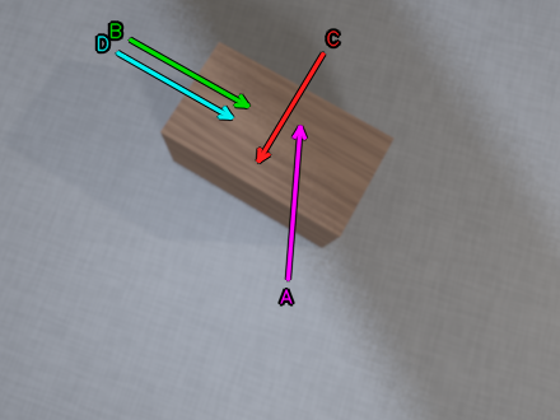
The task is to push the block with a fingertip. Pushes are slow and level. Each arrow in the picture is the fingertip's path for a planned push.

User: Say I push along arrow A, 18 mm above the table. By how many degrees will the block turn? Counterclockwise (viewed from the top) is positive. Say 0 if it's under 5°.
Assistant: 54
